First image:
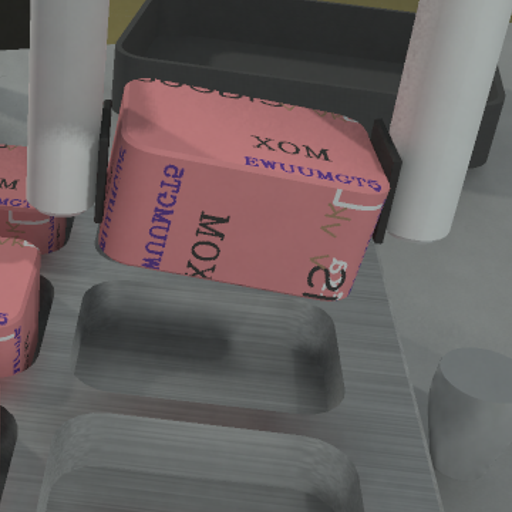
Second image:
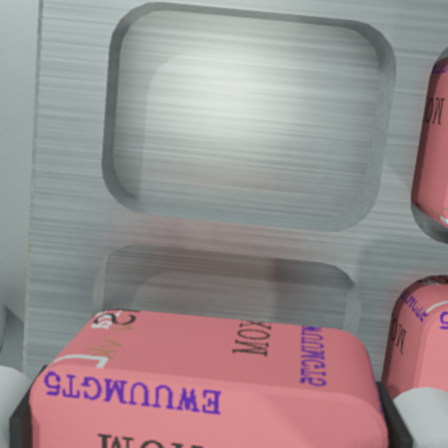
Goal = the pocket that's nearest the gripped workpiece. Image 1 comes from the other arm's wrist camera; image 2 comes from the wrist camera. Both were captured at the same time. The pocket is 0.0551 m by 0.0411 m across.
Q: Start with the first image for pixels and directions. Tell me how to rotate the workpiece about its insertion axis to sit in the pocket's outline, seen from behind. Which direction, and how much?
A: Clockwise, 3.3 degrees
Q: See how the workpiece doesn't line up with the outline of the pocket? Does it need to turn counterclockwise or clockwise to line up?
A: clockwise
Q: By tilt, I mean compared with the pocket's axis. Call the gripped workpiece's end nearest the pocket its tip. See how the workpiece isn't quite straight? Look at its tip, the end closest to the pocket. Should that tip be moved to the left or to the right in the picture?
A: Right
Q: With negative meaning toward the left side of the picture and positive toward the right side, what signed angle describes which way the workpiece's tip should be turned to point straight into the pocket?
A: +7.0°
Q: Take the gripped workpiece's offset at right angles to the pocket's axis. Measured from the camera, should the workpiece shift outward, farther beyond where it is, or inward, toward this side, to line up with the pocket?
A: Inward
